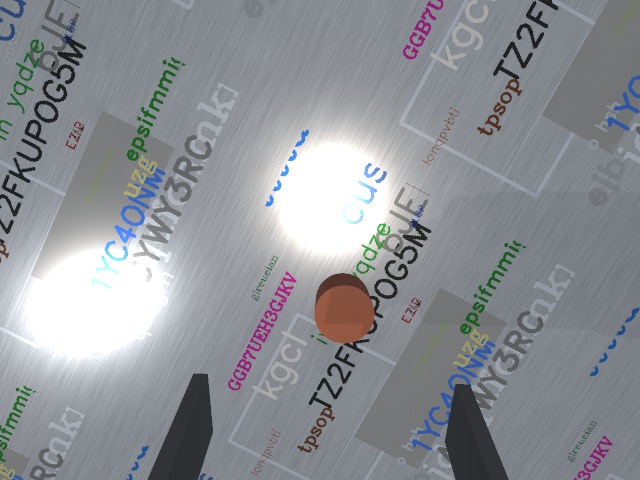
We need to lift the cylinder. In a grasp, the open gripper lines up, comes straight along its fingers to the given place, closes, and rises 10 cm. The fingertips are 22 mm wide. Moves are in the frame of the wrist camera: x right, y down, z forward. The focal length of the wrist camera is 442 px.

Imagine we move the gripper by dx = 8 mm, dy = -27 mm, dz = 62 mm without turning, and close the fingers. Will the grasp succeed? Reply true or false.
true

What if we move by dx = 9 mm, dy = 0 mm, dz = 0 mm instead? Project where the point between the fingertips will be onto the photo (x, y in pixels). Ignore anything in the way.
[358, 406]

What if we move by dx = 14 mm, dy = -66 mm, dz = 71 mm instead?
[356, 204]

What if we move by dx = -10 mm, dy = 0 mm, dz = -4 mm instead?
[294, 412]

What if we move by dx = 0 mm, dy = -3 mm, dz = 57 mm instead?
[326, 349]

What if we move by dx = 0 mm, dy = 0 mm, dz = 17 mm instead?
[328, 387]
